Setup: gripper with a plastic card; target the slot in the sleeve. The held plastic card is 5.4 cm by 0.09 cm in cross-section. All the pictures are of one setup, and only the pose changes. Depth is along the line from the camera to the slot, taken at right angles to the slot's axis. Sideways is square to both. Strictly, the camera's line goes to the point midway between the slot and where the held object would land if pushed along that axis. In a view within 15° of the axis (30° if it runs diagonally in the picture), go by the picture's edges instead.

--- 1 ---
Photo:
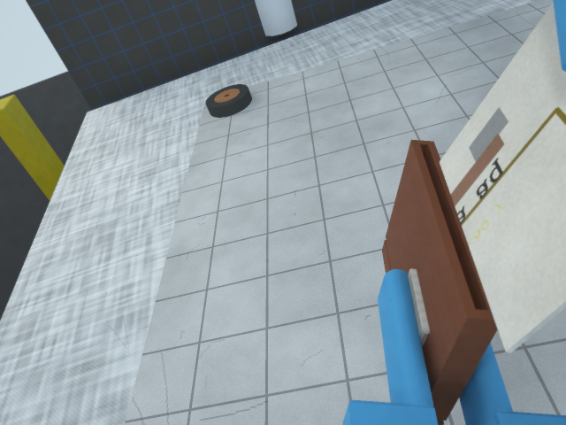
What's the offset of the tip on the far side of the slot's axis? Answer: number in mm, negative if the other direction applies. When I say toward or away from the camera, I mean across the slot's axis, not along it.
-11
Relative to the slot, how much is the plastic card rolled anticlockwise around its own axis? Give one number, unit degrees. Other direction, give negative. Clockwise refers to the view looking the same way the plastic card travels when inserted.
-2
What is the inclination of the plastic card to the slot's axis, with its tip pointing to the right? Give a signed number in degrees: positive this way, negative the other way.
-16
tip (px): (466, 236)
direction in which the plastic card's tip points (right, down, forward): [-0.36, 0.72, 0.60]
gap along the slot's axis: 3 mm

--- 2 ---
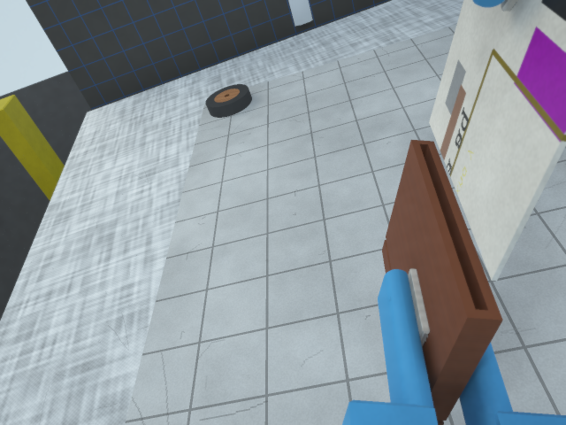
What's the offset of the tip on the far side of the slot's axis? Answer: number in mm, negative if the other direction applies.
0
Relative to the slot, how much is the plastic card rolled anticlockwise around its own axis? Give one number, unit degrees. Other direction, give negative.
0
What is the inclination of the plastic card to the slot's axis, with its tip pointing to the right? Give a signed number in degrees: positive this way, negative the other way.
0
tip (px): (455, 185)
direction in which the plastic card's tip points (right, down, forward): [-0.06, 0.77, 0.64]
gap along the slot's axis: 7 mm
